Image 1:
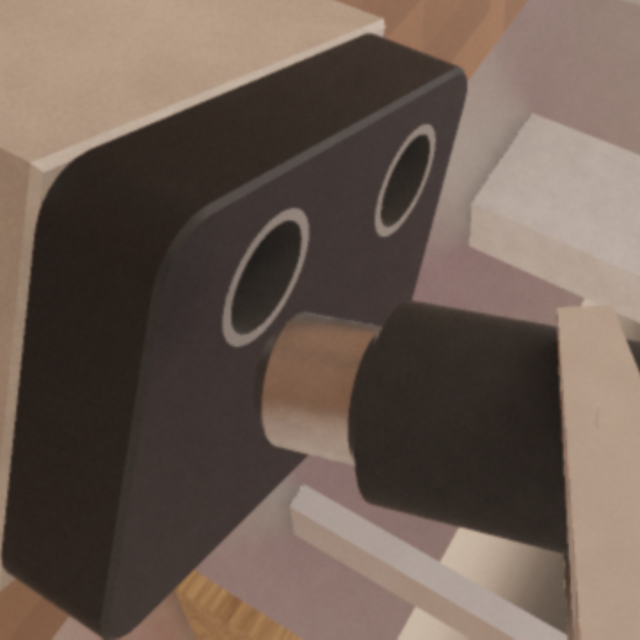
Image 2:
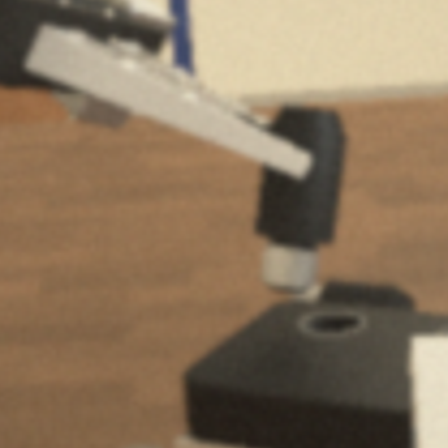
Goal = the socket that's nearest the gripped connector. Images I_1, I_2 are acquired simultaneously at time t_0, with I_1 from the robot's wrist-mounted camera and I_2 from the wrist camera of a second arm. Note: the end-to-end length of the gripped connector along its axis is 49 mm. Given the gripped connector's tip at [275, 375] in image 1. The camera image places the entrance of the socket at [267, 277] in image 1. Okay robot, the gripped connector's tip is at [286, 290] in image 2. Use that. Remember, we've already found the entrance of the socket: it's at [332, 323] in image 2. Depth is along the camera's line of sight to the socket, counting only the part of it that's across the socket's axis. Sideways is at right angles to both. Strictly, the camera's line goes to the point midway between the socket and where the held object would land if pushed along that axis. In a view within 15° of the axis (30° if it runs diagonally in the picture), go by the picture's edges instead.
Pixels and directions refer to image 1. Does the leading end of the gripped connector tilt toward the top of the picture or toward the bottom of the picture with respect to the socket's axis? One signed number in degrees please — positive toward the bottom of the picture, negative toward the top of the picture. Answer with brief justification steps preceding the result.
Leading end at [275, 375]
30 mm back along its center line: [543, 433]
If it were straight, that would be at [524, 508]
The difference has a component of 76.2 px toward the top of the picture
At about 10.27 px/mm, that's 76.2 / 10.27 = 7.4 mm
Its tail end leans asin(7.4 / 30) = 14° that way, so its leading end points toward the bottom of the picture
Answer: 14
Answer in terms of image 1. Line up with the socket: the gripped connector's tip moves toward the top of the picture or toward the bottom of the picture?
Up
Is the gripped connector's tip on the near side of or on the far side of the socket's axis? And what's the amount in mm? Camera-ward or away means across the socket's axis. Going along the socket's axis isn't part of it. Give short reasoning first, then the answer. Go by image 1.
Image 1: leading end at [275, 375], socket at [267, 277]
Image 2: leading end at [286, 290], socket at [332, 323]
Let g be the gap along the axis, d the offset away from image 1's camera, and s the offset downward in image 1
s ≈ 9.3 mm
In image 1 it looks 5.6 mm out along the axis: 0.92 g + 0.39 d - 0.01 s = 5.6
In image 2 it looks 9.2 mm out along the axis: 0.93 g - 0.32 d - 0.17 s = 9.2
Solving: g = 9.2 mm, d = -7.0 mm
Answer: Near side, 7.0 mm
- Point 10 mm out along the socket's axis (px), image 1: [338, 312]
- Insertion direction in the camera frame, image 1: [-0.86, -0.36, 0.37]
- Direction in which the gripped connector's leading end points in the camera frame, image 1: [-0.92, -0.11, 0.38]
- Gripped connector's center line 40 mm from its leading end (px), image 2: [306, 139]
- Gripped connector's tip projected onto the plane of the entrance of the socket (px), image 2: [288, 323]
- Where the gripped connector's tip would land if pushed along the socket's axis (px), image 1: [208, 338]
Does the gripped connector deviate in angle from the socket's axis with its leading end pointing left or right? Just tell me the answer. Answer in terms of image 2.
Left
